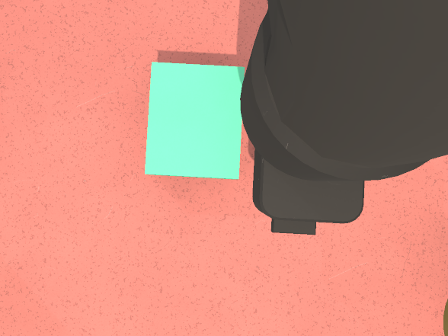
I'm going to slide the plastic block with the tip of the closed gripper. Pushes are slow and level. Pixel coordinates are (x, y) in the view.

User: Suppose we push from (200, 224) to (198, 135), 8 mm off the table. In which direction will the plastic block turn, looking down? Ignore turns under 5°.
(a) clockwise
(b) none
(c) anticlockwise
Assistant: b
